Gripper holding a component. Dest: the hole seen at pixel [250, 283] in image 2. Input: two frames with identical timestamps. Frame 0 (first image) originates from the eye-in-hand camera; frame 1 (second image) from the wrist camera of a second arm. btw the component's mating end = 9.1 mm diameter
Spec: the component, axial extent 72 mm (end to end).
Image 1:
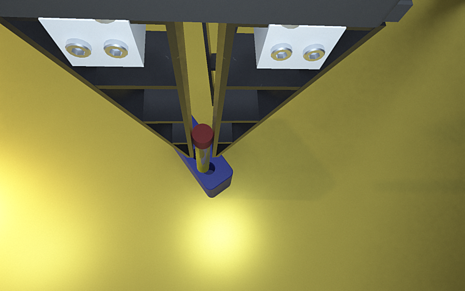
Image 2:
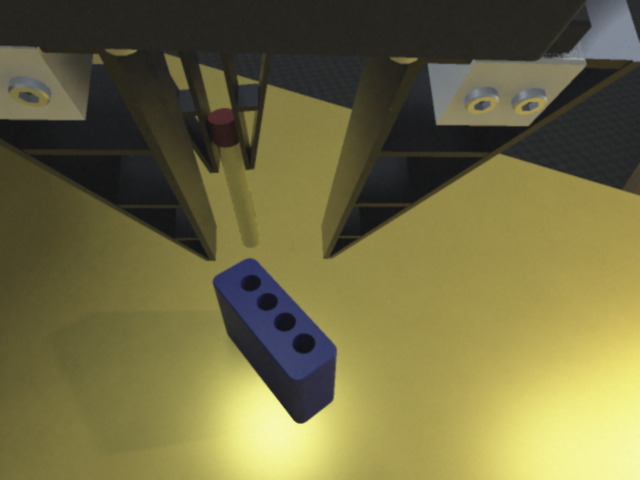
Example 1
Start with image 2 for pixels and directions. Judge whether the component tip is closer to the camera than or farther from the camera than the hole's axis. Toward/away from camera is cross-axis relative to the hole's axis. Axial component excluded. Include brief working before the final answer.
Image 2: bottom at [251, 241], hole at [250, 283]
Image 1: bottom at [203, 167], hole at [208, 168]
Let g be the gap along the axis, d the offset away from image 2's camera, and s the offset to the right in image 2
s ≈ 4.1 mm
In image 2 it looks 20.1 mm out along the axis: 0.62 g + 0.79 d - 0.01 s = 20.1
In image 1 it looks 1.5 mm out along the axis: 0.23 g - 0.97 d - 0.02 s = 1.5
Solving: g = 26.5 mm, d = 4.7 mm
Answer: farther
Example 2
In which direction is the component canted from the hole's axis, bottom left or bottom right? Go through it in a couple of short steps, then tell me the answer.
Bottom at [251, 241]
50 mm back along its center line: [233, 162]
If it were straight, that would be at [238, 160]
The difference has a component of 6.0 px left
At about 2.43 px/mm, that's 6.0 / 2.43 = 2.5 mm
Its upper end leans asin(2.5 / 50) = 3° that way, so its bottom points right
Answer: right
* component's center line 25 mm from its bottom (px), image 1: [202, 158]
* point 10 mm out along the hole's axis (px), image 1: [208, 165]
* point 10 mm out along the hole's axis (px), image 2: [248, 271]
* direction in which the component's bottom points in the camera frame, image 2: [0.04, 0.65, 0.76]
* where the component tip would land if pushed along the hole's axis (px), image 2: [257, 275]
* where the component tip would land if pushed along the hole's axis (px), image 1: [204, 174]
